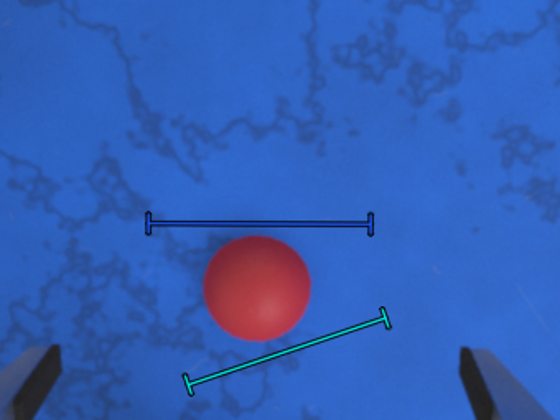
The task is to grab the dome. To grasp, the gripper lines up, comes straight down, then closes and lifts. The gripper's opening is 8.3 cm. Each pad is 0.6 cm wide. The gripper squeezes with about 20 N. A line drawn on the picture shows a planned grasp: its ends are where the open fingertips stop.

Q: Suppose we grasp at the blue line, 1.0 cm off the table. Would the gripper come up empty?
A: Yes.
